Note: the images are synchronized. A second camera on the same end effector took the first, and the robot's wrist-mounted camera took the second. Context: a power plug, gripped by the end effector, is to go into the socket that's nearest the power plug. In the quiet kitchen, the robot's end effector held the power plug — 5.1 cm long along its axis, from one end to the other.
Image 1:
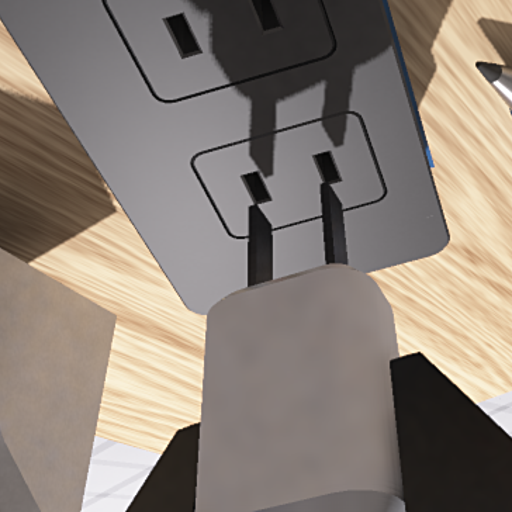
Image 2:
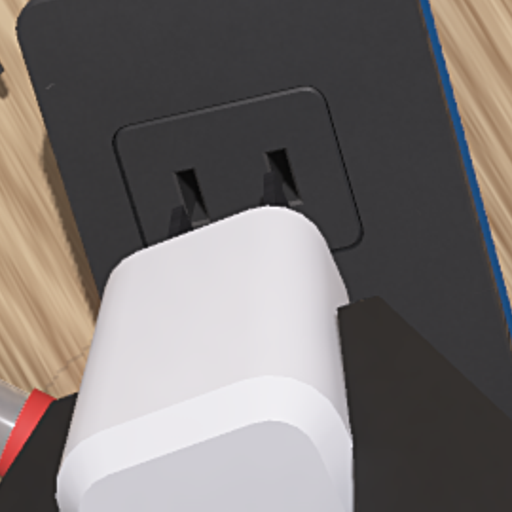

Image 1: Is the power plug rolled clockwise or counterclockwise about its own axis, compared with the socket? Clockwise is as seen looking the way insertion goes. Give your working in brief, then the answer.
Across its tip, its midline runs from (256, 215) to (335, 191)
Matched to the socket, that would run from (254, 212) to (336, 194)
So it's rolled about 7° counterclockwise
So: Counterclockwise
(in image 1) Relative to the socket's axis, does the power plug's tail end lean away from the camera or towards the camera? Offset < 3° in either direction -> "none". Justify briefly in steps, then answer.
If it were straight, the power plug would be seen about 50° from end-on
It's seen about 51° from end-on
Its tail end leans 51 - 50 = 1° away from the camera, so its tip points towards the camera
So: none
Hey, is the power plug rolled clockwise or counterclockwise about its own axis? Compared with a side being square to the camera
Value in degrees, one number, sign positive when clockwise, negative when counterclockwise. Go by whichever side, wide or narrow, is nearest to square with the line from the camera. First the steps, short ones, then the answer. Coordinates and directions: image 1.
Across its tip, its midline runs from (256, 215) to (335, 191)
Square to the camera, that would run from (252, 205) to (338, 201)
So it's rolled about 22° counterclockwise
So: -22
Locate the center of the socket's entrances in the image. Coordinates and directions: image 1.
(291, 178)
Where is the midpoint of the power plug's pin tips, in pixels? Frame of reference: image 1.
(295, 203)
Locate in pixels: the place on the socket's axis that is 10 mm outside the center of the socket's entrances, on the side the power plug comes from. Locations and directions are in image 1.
(297, 225)
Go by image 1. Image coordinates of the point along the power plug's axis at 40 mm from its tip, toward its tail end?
(306, 460)
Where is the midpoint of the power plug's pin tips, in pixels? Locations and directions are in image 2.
(232, 209)
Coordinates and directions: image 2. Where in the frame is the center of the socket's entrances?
(237, 188)
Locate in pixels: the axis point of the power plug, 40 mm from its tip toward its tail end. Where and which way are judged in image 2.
(218, 430)
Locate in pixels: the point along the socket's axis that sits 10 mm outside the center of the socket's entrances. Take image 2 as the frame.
(229, 229)
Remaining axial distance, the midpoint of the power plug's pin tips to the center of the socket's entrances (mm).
5.5 mm
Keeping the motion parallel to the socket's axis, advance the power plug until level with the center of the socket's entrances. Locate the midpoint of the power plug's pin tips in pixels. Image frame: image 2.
(236, 187)
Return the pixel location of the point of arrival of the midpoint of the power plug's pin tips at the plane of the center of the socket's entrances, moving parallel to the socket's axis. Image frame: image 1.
(292, 178)
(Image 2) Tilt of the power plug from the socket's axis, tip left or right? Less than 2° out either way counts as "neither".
Left
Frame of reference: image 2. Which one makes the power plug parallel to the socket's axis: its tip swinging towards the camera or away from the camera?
Towards
